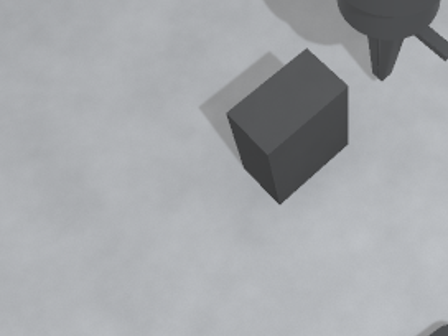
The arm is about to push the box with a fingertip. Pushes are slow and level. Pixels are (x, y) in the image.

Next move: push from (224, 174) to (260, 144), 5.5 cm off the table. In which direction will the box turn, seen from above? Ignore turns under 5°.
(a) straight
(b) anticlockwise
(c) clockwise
a
